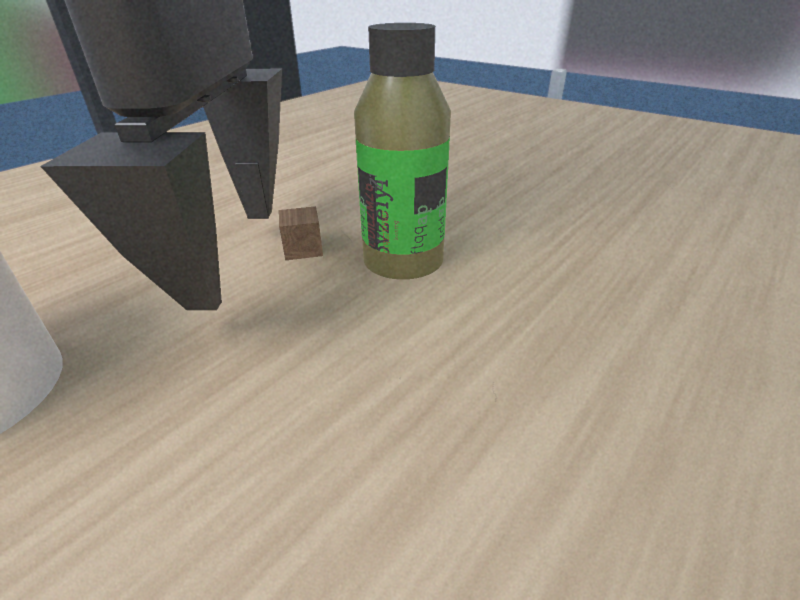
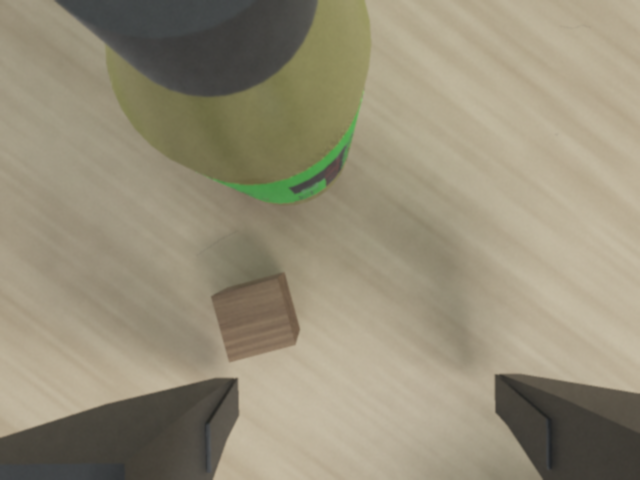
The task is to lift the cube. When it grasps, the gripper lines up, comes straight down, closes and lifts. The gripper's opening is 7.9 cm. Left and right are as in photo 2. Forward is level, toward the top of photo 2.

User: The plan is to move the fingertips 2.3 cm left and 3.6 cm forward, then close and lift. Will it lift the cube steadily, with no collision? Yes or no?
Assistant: Yes

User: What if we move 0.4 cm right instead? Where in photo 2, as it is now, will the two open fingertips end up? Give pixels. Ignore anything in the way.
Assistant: (253, 396) and (508, 393)

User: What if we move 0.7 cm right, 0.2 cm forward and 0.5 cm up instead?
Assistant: (257, 396) and (523, 392)
